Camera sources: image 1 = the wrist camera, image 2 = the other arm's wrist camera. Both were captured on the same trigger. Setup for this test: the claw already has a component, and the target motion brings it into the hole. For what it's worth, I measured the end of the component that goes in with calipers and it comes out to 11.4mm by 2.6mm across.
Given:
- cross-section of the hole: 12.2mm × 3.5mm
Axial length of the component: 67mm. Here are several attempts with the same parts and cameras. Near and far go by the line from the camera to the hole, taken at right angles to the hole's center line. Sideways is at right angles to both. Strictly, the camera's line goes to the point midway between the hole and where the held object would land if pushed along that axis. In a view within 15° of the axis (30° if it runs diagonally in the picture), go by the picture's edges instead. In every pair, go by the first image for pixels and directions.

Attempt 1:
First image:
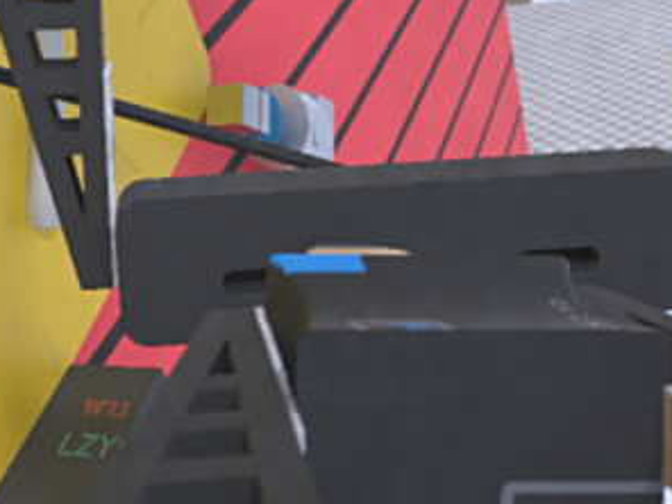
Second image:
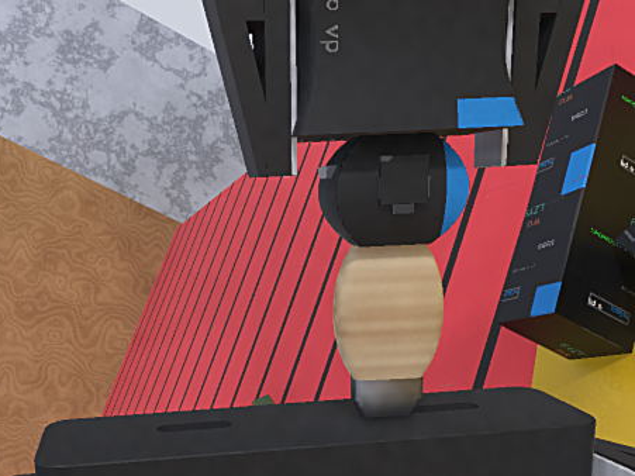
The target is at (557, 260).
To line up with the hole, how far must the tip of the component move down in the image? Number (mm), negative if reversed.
+2.0
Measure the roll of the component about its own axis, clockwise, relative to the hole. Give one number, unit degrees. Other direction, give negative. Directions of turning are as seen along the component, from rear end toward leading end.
+4.3
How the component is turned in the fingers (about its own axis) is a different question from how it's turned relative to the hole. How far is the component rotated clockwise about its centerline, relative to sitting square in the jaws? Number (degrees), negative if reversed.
+4.3
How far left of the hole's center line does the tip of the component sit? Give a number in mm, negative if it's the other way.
+30.5
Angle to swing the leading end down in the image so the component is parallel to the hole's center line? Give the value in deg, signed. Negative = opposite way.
0.0
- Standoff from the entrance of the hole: 0.9 mm

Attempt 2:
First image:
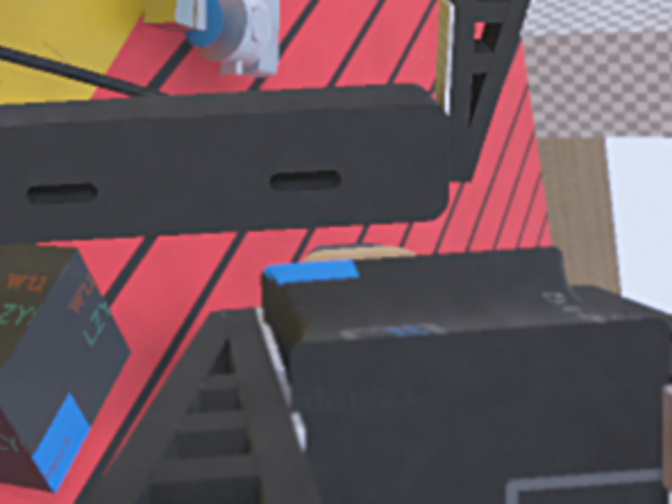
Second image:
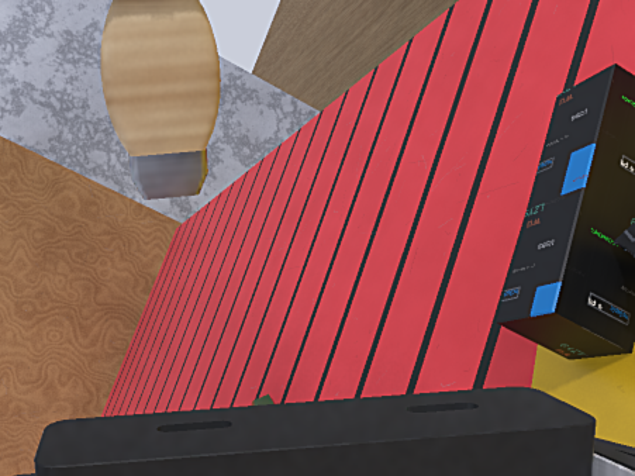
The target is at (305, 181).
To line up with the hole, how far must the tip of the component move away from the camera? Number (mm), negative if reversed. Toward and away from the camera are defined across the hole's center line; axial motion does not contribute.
+0.7
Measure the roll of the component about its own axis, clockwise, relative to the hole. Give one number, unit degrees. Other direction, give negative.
0.0
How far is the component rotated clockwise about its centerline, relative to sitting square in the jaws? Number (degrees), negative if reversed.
0.0
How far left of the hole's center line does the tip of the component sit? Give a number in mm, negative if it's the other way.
-2.2
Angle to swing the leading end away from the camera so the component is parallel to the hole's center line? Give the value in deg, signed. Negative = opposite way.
-5.8
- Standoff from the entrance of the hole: 36.3 mm

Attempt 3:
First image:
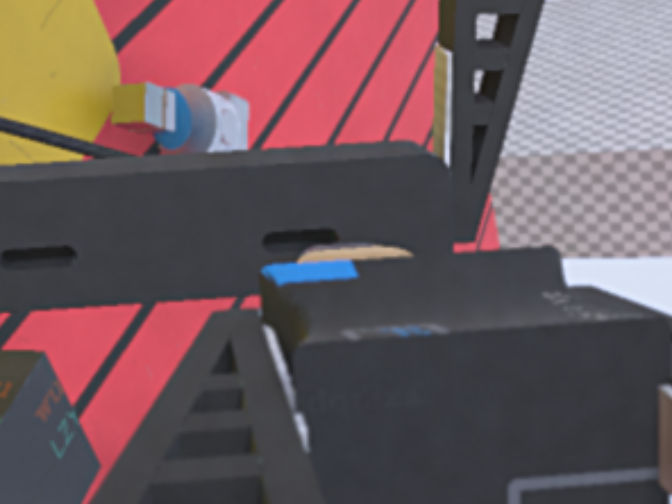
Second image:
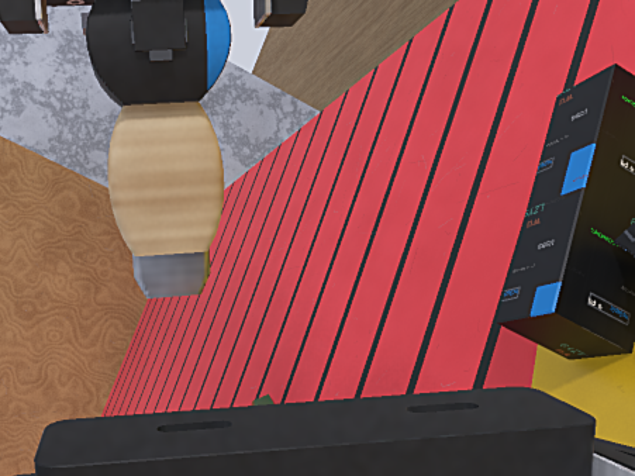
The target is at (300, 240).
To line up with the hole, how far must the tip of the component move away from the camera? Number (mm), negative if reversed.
+2.1
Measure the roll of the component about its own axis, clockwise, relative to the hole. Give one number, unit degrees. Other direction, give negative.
0.0
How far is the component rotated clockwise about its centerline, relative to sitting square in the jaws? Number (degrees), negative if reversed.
0.0
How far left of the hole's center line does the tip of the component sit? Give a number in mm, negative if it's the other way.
-3.9
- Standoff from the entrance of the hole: 21.9 mm

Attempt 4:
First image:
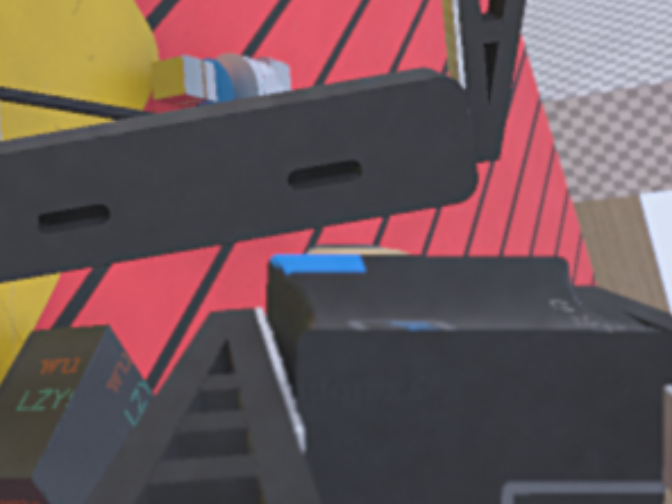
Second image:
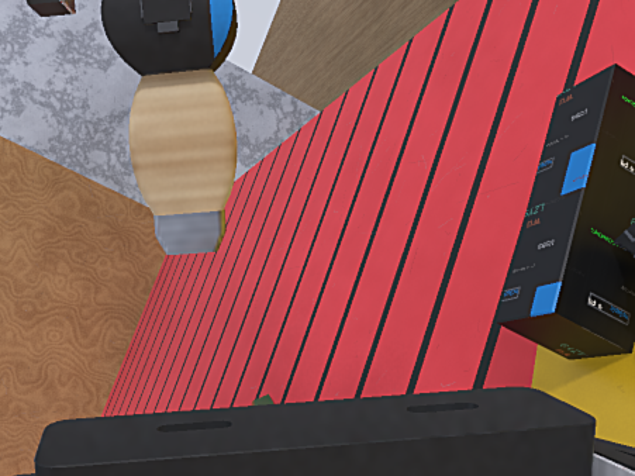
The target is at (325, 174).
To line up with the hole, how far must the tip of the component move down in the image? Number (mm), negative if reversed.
-5.4
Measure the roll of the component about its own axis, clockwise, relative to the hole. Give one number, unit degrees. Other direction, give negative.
+11.1
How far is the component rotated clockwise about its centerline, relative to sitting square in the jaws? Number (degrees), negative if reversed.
+4.4
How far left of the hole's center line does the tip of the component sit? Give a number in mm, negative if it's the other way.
+0.4
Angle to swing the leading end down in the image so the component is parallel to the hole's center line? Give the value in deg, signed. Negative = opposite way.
-0.6
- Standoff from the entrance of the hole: 27.3 mm

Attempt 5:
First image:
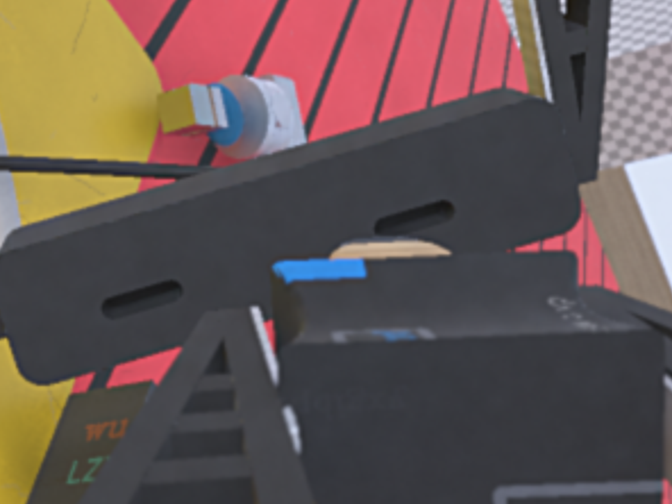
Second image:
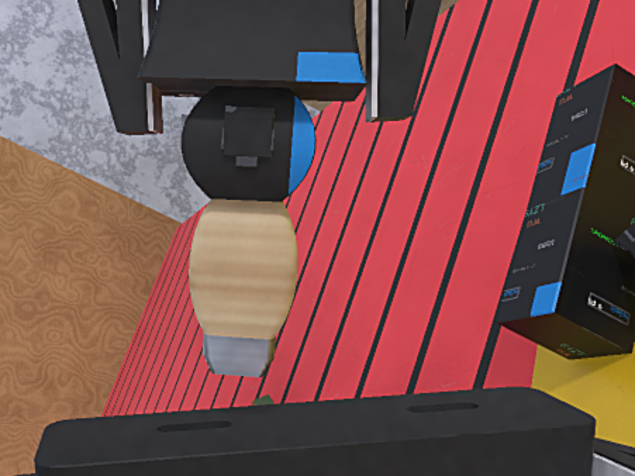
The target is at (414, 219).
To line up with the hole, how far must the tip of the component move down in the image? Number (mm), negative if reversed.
-1.5
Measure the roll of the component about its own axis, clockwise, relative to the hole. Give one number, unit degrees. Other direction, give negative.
+12.8
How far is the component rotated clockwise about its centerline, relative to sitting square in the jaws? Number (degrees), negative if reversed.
0.0
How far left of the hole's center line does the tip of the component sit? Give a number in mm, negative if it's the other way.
+6.9
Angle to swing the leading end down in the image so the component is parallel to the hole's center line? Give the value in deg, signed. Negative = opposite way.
+1.2
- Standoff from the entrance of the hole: 8.3 mm
